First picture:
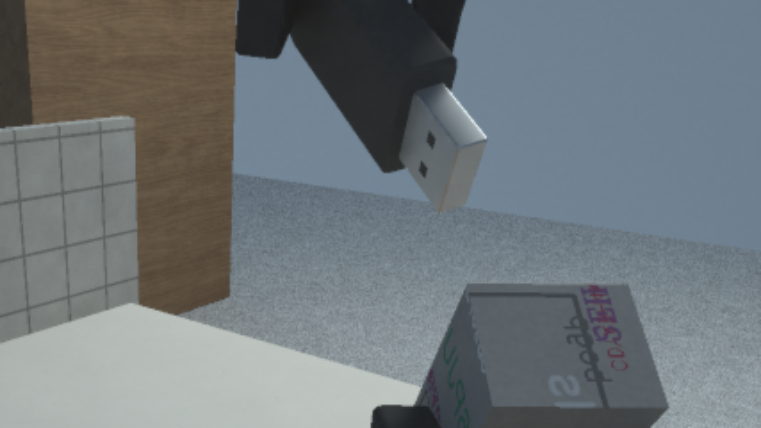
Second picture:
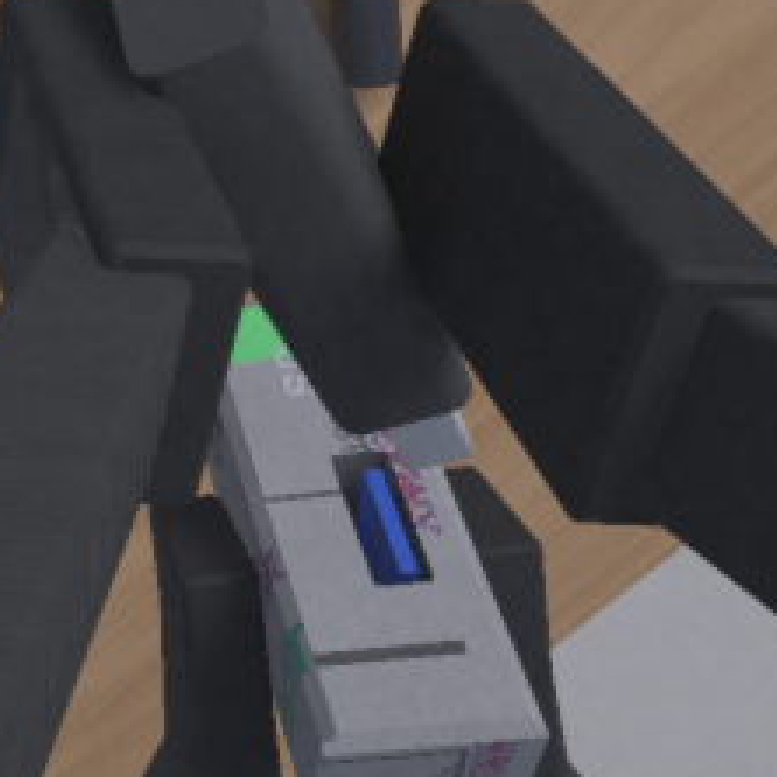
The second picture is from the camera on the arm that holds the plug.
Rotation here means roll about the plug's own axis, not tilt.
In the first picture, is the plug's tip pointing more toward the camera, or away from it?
toward
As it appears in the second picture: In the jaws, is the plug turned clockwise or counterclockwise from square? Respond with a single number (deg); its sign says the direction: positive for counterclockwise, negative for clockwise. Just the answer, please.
0.4
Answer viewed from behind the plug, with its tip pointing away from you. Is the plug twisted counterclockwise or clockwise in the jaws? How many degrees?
counterclockwise, 0.4°
